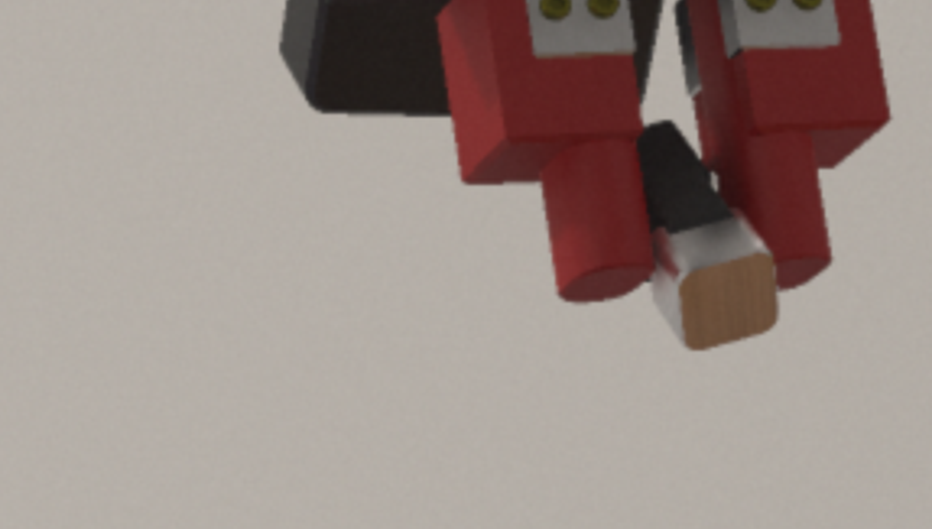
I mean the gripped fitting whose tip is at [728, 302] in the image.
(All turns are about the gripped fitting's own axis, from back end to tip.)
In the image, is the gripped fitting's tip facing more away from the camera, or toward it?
toward

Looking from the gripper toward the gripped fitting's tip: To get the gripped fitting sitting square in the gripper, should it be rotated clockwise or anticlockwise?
anticlockwise

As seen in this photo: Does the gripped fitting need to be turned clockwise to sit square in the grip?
yes

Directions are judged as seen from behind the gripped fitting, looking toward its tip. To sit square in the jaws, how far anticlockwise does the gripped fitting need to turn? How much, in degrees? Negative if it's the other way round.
15
